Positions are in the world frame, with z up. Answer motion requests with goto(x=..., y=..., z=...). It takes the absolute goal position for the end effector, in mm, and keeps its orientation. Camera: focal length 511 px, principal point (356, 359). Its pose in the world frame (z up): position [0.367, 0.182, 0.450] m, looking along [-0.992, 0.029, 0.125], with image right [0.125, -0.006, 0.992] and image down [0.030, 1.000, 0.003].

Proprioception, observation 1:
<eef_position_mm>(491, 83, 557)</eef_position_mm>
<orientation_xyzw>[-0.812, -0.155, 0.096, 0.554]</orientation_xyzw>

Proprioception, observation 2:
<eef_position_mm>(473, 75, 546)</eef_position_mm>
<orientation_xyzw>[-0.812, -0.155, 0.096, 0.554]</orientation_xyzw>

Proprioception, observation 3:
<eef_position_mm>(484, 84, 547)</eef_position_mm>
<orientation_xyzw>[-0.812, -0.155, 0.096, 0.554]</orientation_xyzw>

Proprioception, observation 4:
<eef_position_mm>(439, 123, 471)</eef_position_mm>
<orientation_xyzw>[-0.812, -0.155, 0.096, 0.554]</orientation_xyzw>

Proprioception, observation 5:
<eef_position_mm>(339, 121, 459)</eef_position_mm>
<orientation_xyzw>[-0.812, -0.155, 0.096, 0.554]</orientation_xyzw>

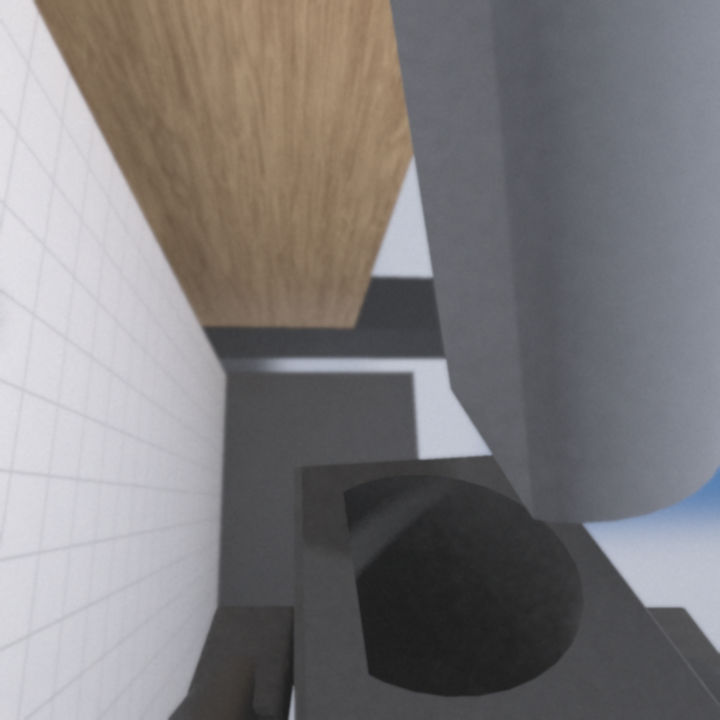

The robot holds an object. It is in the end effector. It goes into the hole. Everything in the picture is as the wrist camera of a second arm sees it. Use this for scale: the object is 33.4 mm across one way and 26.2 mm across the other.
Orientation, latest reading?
[-0.812, -0.155, 0.096, 0.554]
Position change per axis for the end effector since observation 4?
(-100, -2, -12)
